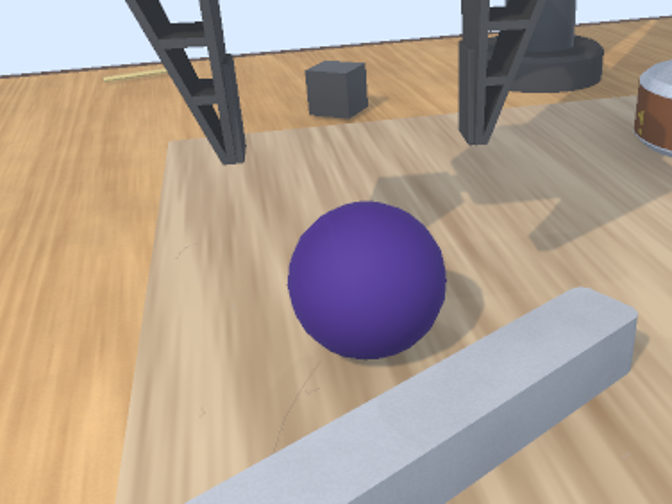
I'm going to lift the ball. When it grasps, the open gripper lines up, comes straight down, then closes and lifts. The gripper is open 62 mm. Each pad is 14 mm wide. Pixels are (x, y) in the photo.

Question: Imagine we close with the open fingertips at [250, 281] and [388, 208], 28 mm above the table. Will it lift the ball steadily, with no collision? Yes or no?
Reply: No
